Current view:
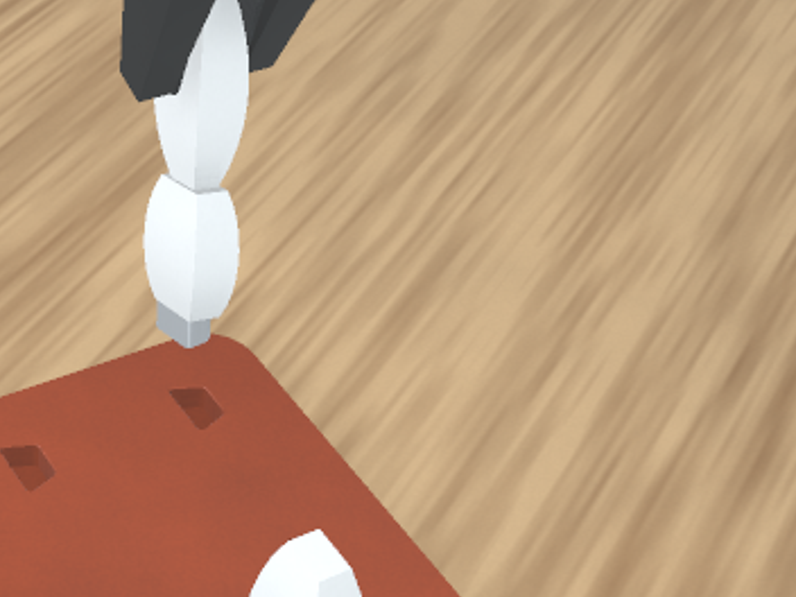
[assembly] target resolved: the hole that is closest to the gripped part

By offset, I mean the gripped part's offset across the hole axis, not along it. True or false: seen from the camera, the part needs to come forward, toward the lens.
True

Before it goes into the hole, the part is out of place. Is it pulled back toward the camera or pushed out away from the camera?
Pushed out

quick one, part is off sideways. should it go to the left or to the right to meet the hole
to the right

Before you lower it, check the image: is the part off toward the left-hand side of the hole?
Yes

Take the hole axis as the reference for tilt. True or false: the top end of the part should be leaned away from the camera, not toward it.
False

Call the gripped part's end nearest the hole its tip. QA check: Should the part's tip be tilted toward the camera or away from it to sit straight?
The tip should be tilted 19° away from the camera.

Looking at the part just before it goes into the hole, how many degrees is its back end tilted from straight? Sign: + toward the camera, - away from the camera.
-19°
